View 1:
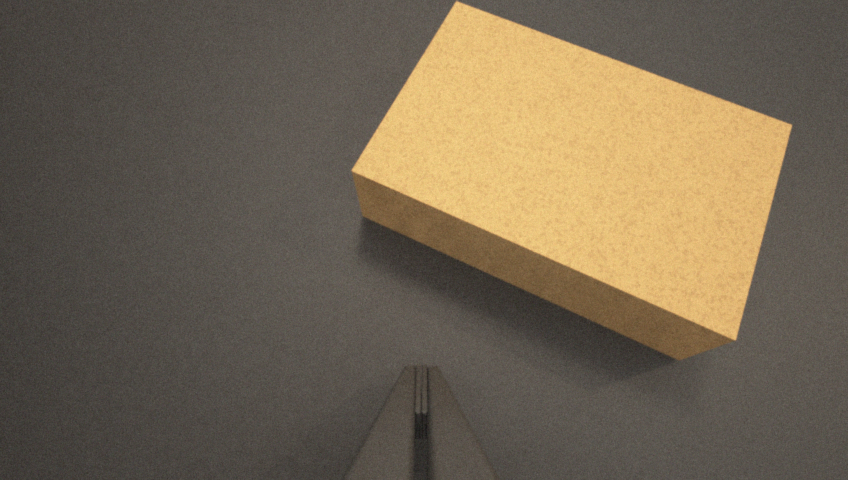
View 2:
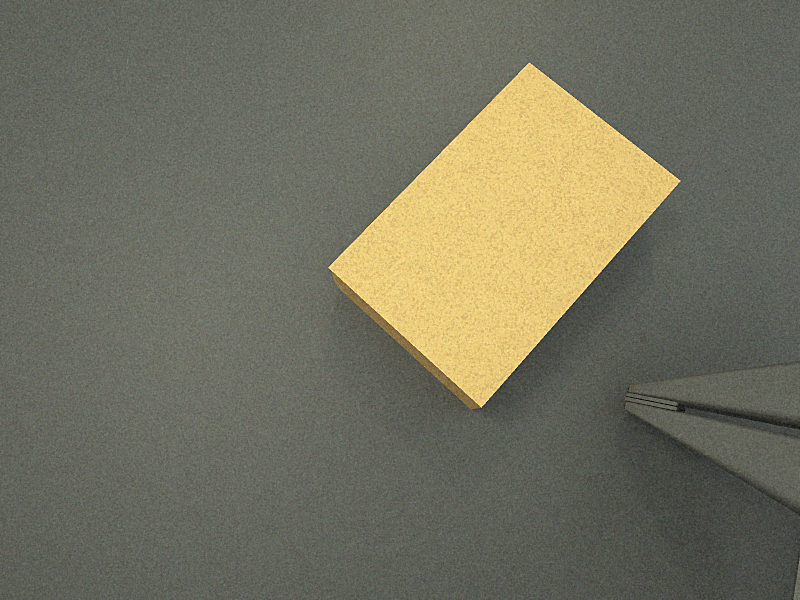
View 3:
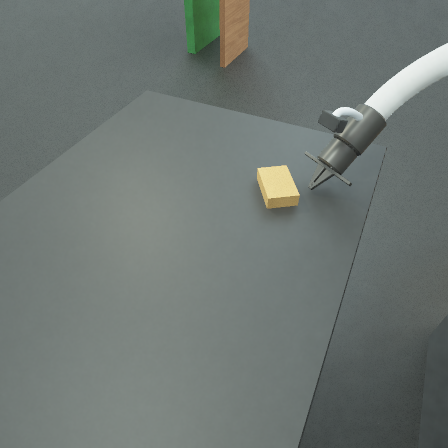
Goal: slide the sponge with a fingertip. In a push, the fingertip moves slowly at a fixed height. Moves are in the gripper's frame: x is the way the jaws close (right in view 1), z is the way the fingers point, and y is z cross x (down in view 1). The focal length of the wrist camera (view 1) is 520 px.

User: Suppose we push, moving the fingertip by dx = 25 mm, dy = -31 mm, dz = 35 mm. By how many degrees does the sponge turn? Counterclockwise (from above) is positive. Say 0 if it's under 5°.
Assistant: -7

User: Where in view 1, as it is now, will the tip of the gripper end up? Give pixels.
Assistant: [514, 203]

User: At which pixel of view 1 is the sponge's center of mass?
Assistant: [563, 173]
